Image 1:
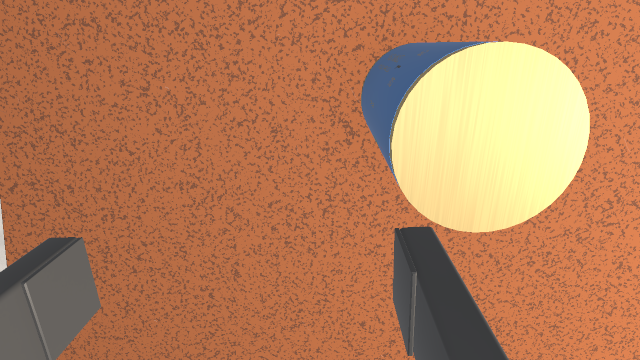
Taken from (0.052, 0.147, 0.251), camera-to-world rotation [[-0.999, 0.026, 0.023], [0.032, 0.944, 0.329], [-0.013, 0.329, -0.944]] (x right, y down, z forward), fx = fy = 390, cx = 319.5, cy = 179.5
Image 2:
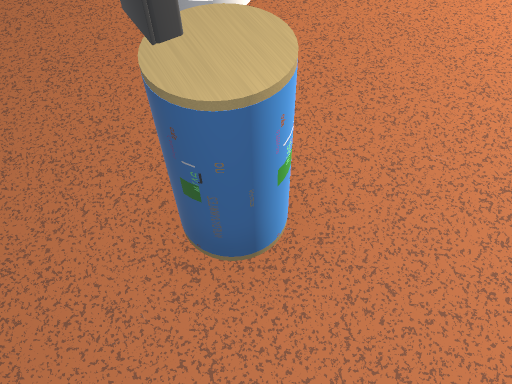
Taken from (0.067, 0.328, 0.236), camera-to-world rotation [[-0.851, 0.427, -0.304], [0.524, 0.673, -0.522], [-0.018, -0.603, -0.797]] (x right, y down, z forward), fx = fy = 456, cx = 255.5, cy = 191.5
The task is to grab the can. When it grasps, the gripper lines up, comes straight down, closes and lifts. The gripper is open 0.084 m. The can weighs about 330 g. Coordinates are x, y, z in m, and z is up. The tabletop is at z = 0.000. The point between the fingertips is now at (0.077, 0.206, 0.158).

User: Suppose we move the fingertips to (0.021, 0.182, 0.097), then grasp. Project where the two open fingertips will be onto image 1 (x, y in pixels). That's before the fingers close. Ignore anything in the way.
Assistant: (301, 135) and (511, 128)

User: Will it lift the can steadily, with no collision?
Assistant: No

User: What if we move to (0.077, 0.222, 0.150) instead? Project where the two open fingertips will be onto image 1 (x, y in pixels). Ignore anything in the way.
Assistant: (117, 306) and (388, 299)

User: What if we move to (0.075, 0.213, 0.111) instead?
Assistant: (167, 225) and (379, 219)

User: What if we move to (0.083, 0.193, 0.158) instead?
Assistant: (58, 231) and (370, 221)

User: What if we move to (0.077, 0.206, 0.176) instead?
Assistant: (49, 315) and (406, 306)
